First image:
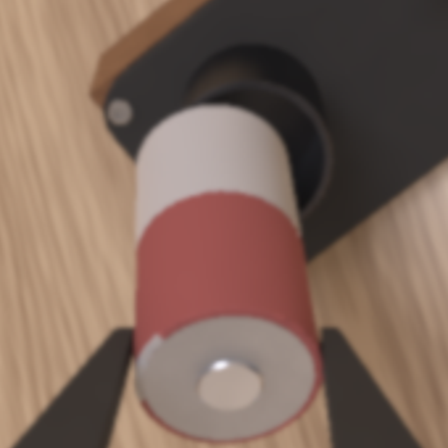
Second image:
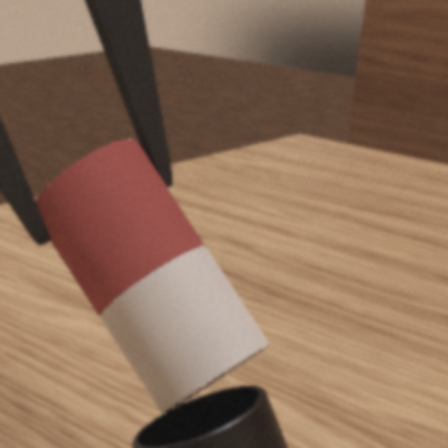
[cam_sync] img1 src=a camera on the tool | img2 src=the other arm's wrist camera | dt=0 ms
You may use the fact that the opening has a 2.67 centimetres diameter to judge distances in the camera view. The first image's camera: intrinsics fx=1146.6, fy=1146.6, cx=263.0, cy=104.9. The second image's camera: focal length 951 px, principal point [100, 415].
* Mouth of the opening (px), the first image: [250, 161]
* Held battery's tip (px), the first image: [212, 168]
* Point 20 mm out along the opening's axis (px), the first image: [248, 198]
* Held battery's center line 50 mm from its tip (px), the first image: [229, 380]
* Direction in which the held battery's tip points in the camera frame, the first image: [-0.08, -0.53, 0.84]
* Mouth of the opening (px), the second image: [197, 416]
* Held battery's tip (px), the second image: [216, 380]
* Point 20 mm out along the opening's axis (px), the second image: [160, 326]
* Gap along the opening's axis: 4.9 mm
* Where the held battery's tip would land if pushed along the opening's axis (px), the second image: [224, 402]
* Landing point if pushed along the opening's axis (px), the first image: [213, 159]
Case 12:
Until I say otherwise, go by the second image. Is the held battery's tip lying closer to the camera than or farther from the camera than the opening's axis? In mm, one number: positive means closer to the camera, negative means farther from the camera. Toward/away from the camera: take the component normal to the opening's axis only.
-1.9
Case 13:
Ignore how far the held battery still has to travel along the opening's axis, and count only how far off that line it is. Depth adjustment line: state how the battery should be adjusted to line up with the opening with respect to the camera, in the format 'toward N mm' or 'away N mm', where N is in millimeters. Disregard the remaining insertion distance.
toward 1.9 mm
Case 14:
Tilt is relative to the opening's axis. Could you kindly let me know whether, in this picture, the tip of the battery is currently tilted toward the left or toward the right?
The tip is tilted toward the right.
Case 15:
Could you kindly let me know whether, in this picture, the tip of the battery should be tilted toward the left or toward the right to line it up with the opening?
The tip should be tilted toward the left.
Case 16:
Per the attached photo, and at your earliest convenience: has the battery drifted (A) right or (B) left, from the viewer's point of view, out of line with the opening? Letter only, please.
A
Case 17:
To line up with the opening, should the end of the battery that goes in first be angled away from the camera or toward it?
away
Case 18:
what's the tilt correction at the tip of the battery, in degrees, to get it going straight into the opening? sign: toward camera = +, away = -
-15°
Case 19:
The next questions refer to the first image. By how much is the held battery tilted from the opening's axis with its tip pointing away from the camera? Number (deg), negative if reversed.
-17
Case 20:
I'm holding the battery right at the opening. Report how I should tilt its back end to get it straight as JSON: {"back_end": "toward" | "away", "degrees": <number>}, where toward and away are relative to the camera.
{"back_end": "toward", "degrees": 17}
